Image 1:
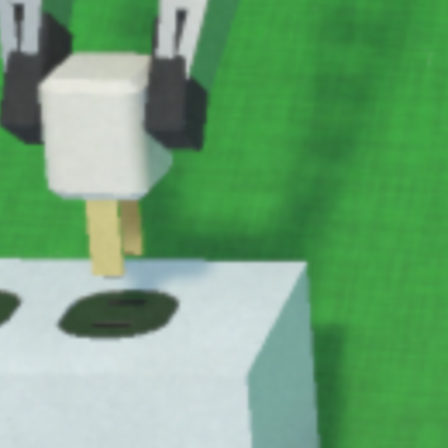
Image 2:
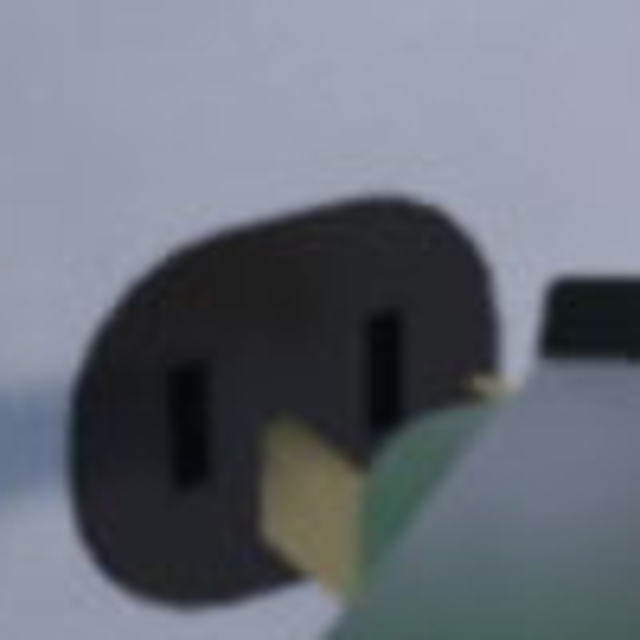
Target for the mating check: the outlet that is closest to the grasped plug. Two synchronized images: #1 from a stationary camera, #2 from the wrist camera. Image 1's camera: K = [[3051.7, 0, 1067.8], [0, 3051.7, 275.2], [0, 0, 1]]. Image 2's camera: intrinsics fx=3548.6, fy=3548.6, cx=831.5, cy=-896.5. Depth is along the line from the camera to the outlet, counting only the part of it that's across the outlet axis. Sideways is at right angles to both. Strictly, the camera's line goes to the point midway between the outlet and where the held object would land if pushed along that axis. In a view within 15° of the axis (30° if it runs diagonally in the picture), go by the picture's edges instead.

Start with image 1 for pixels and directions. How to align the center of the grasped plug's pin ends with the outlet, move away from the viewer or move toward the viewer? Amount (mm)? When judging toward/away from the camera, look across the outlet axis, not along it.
Away, 0.3 mm
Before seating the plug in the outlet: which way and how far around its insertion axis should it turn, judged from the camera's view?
counterclockwise 4°
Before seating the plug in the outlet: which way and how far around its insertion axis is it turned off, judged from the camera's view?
clockwise 4°
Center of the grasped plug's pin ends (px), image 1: (118, 265)
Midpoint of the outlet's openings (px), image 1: (119, 313)
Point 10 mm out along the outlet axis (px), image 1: (115, 268)
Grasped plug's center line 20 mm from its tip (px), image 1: (110, 173)
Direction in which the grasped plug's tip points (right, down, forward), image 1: [-0.03, 0.93, 0.36]
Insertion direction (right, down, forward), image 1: [-0.03, 0.93, 0.36]
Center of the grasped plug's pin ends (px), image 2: (375, 452)
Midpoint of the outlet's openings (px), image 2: (292, 400)
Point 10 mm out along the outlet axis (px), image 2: (368, 460)
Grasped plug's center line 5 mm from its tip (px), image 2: (416, 483)
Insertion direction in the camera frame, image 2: [-0.56, -0.04, 0.83]
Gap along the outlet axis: 10.8 mm
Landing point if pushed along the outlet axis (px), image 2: (293, 387)
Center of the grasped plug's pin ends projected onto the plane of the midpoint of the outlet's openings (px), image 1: (122, 313)
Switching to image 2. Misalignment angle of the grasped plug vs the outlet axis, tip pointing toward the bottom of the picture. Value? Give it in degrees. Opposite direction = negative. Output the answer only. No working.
0
